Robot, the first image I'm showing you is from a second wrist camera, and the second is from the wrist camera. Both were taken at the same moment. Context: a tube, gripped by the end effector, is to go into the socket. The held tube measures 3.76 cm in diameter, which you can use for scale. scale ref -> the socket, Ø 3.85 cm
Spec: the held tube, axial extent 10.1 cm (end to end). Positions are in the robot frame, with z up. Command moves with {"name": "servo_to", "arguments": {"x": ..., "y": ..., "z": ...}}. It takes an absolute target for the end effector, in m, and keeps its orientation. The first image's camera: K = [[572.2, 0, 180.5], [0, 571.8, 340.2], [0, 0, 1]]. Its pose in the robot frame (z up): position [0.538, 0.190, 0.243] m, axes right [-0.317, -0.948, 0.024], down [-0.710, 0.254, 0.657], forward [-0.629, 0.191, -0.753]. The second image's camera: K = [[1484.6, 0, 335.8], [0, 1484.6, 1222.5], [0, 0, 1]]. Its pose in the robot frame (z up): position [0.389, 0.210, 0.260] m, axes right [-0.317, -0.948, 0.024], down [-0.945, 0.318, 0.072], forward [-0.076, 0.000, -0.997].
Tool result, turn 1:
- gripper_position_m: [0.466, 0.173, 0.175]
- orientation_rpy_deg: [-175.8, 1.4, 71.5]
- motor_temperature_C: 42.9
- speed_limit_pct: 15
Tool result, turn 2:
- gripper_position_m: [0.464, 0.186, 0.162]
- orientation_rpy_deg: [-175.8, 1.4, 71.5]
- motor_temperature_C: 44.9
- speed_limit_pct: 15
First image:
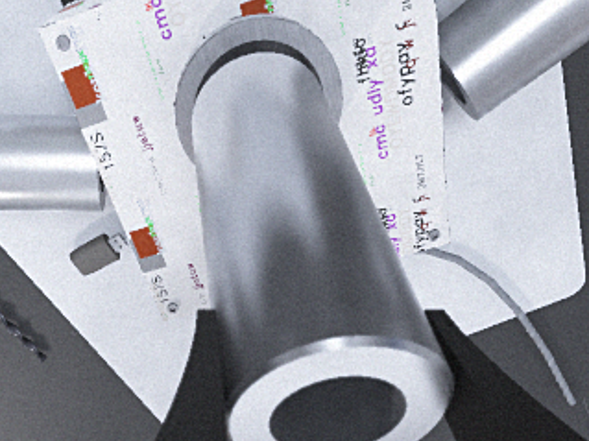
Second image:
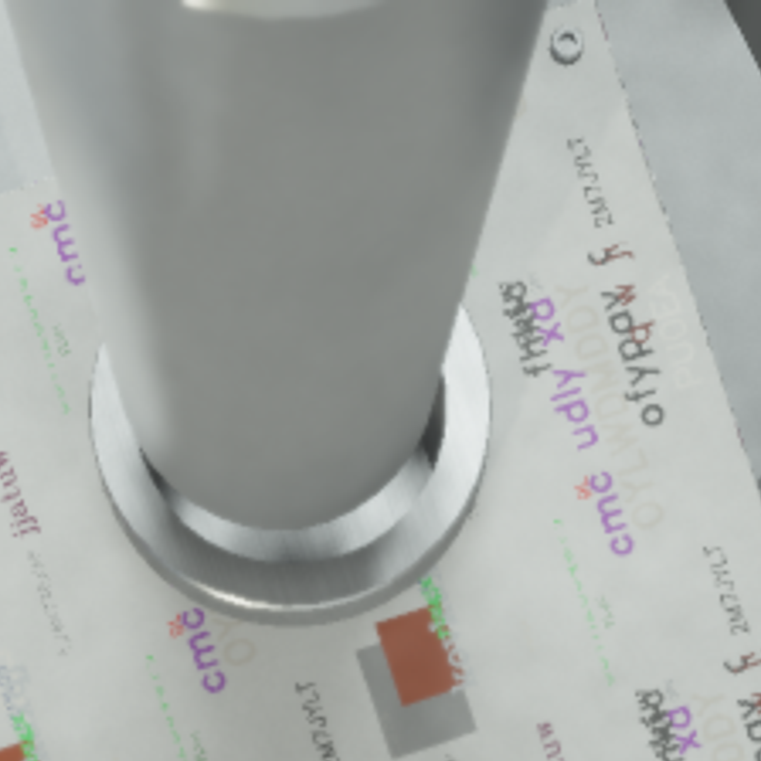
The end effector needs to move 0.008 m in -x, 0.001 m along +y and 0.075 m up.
{"name": "servo_to", "arguments": {"x": 0.456, "y": 0.187, "z": 0.237}}
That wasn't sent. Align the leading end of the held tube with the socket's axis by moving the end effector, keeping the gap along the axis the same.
{"name": "servo_to", "arguments": {"x": 0.463, "y": 0.185, "z": 0.162}}
